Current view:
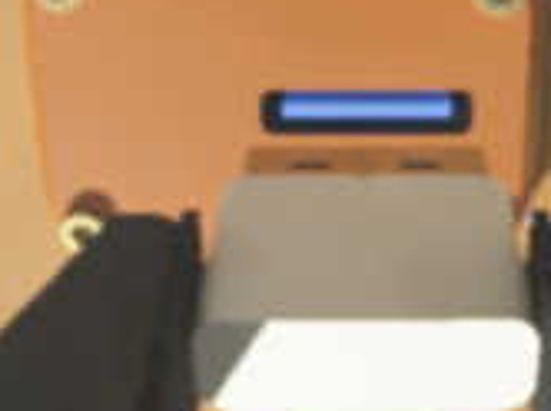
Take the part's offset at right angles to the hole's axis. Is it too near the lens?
Yes
